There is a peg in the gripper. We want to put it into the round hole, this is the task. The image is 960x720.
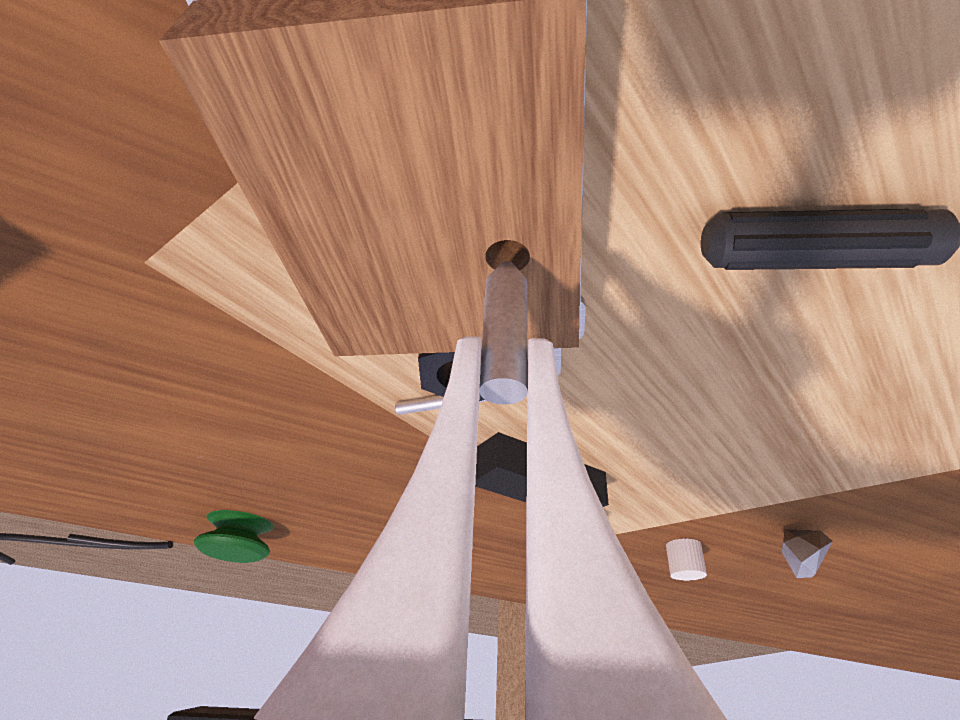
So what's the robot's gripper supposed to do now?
It's lined up and straight, so guide it straight in.
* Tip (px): x=506, y=265
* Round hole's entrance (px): x=507, y=256
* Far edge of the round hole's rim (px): x=507, y=272
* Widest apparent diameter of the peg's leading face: 13 px
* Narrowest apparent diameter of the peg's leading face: 10 px
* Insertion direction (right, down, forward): [0.04, -0.79, 0.61]
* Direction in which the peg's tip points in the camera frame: [0.04, -0.80, 0.60]
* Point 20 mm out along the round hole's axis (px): x=505, y=319
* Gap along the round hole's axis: 2.7 mm
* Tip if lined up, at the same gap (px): x=507, y=264
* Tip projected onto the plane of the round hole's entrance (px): x=507, y=257
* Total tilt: 0°
